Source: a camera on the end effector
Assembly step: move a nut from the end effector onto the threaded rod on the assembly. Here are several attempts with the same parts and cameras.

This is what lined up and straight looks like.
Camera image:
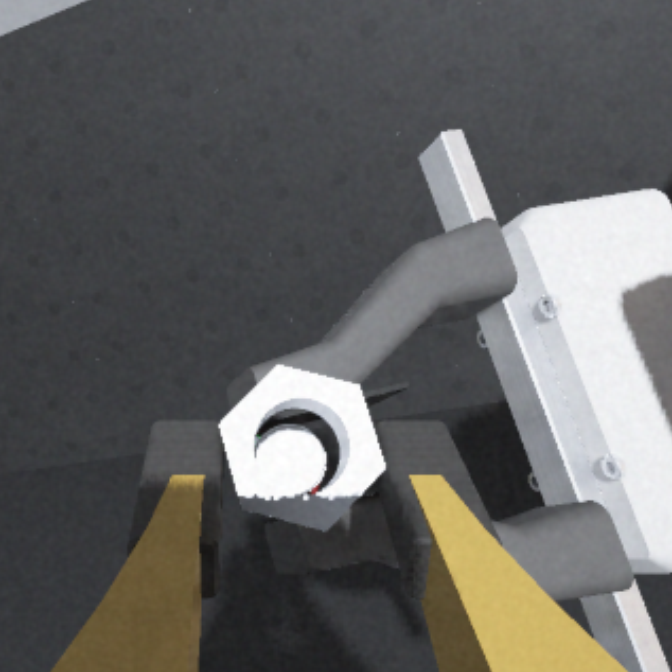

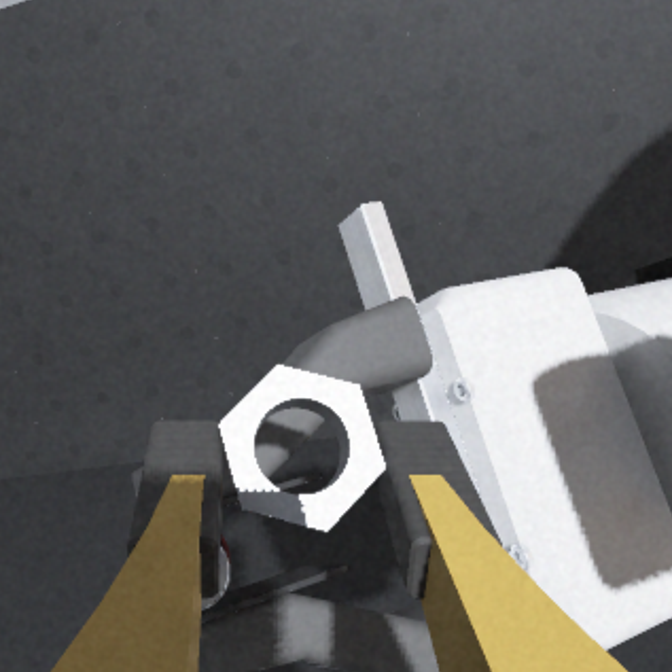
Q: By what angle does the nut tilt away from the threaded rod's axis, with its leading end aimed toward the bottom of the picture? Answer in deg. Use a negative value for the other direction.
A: 0

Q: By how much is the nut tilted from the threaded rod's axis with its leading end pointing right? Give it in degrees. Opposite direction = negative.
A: +6

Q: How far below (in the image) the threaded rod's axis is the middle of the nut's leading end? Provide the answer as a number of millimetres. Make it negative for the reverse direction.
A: -17

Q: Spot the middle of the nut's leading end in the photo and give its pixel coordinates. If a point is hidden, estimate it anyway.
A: (296, 452)

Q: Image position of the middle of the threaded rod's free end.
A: (191, 572)

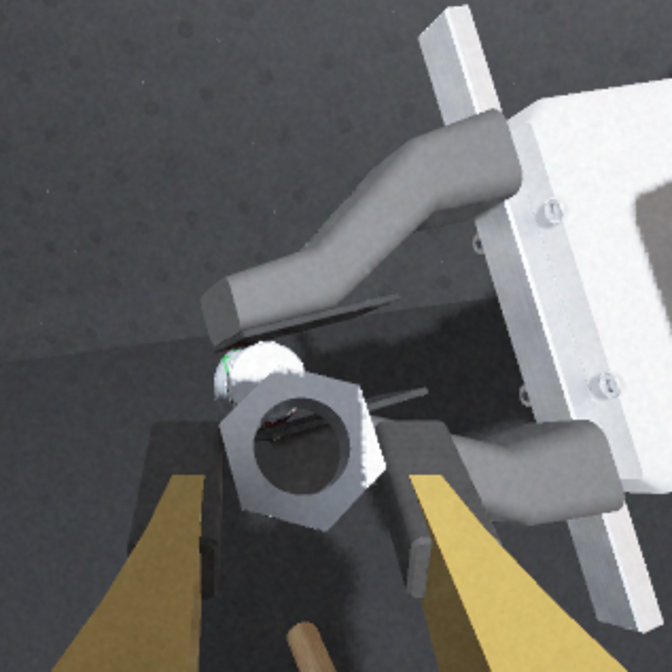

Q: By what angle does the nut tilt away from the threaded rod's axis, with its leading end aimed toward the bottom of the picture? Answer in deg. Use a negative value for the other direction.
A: +8

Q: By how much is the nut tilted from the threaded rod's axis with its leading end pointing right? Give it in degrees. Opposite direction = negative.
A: +1

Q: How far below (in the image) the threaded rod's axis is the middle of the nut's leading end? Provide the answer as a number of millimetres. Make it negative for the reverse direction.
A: +10

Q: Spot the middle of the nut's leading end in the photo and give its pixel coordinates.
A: (296, 452)

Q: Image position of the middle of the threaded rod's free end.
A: (267, 381)

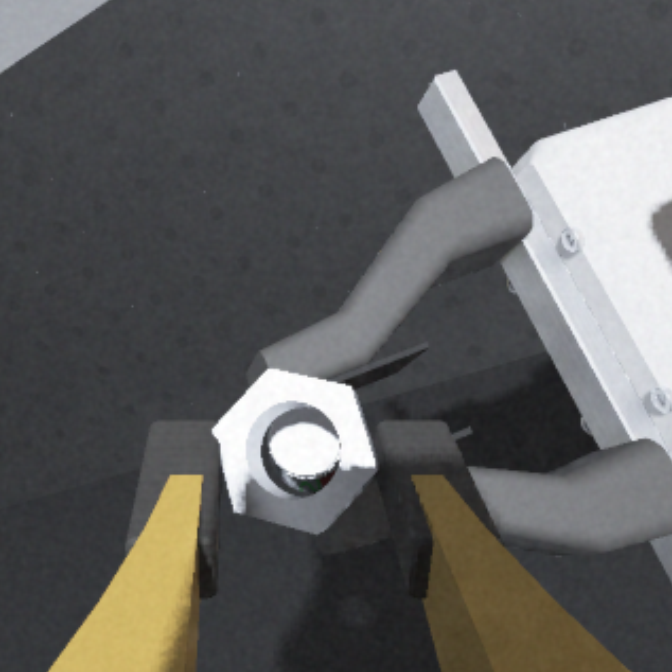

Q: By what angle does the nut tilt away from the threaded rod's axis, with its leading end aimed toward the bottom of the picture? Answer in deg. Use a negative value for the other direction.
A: -1

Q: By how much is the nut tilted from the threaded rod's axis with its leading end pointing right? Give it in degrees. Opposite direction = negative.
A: +6

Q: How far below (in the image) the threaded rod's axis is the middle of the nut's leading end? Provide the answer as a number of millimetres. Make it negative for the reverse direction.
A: +2

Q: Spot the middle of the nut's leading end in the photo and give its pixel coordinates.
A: (303, 451)

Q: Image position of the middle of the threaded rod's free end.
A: (304, 439)

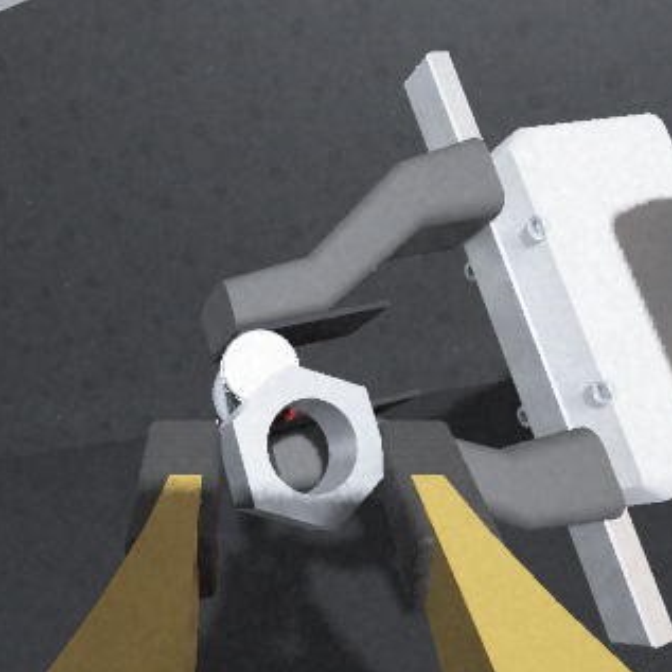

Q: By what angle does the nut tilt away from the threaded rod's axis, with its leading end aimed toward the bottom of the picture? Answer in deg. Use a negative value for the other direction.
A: 0

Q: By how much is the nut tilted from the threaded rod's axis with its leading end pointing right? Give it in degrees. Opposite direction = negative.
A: -15

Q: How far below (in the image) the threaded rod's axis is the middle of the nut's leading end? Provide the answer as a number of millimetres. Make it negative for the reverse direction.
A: +13

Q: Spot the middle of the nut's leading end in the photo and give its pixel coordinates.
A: (287, 452)

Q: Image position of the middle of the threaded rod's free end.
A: (260, 366)
